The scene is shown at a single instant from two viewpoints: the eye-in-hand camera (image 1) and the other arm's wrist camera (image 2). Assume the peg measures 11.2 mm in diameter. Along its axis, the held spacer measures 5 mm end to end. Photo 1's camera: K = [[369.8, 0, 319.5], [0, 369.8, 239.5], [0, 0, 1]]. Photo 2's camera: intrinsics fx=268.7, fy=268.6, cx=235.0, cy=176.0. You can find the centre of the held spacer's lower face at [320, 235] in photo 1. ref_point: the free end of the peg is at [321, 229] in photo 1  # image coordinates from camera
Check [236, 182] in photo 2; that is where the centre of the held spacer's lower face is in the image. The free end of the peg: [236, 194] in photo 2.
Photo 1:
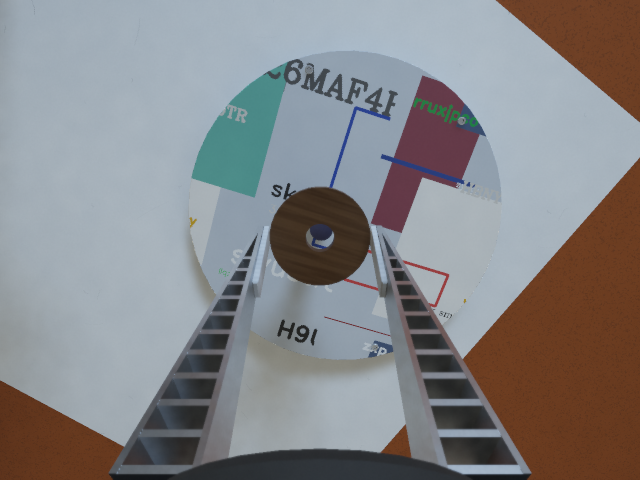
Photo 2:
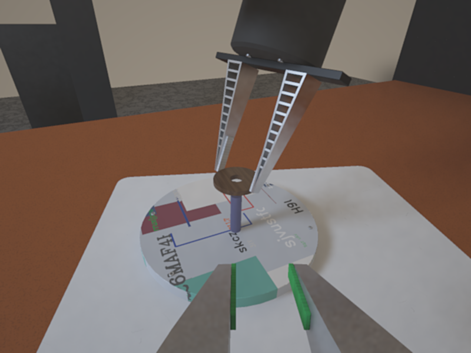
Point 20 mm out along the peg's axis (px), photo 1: [321, 239]
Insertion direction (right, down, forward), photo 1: [0.00, -0.24, 0.97]
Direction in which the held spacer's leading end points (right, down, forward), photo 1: [0.00, -0.24, 0.97]
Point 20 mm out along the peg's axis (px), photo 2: [236, 177]
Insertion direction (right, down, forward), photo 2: [-0.01, 0.86, 0.51]
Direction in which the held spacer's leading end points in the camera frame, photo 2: [-0.01, 0.86, 0.51]
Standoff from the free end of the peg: 14.3 mm
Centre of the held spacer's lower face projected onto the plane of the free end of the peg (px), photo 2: [236, 195]
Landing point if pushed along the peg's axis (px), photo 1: [320, 228]
